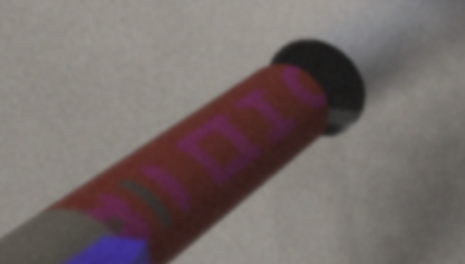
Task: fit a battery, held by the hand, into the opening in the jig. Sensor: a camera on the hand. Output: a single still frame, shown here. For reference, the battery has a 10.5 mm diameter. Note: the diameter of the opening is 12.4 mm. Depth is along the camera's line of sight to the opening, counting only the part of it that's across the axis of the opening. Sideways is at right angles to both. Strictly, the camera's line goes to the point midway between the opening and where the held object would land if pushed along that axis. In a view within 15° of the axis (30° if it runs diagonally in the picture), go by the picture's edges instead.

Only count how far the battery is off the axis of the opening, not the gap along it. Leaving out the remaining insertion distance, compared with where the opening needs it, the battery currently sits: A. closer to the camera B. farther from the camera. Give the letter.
B
